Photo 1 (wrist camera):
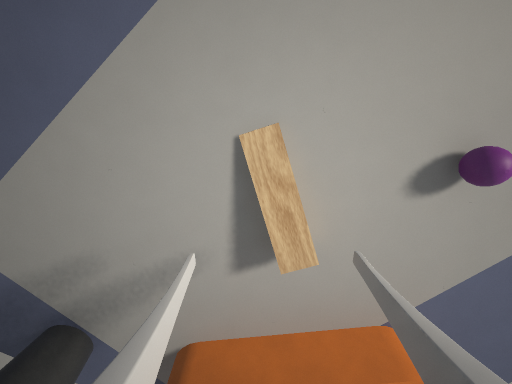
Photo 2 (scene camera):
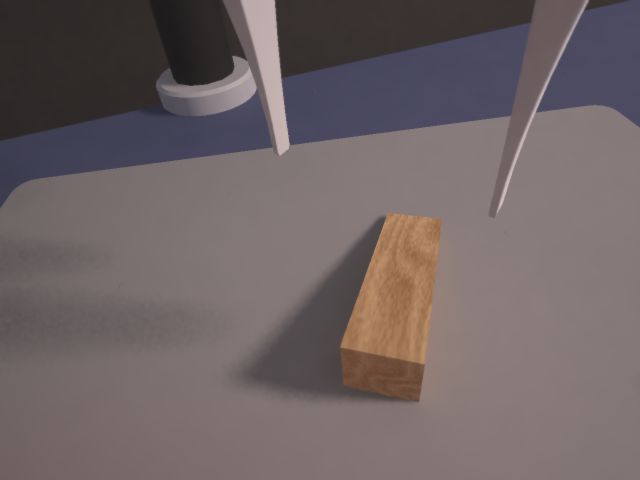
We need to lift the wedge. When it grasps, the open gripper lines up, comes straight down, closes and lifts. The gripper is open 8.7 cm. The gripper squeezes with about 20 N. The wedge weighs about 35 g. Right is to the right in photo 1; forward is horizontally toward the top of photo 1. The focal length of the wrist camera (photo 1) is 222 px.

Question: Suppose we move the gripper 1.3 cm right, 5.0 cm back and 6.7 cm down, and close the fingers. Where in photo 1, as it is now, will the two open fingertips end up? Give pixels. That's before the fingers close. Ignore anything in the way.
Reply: (233, 259) and (329, 257)

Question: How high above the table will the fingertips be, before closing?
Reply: 0.6 cm

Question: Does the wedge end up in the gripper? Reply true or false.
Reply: false

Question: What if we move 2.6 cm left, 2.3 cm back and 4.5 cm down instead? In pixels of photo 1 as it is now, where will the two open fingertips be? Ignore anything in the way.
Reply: (179, 247) and (291, 245)

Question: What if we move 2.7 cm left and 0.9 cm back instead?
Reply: (148, 271) and (303, 269)

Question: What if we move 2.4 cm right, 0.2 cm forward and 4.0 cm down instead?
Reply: (242, 221) and (363, 219)

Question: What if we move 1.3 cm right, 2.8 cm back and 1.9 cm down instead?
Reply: (226, 275) and (355, 274)

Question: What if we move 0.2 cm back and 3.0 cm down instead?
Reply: (206, 233) and (334, 232)

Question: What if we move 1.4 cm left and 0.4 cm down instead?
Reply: (172, 254) and (325, 252)

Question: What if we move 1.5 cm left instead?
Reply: (168, 258) and (326, 256)
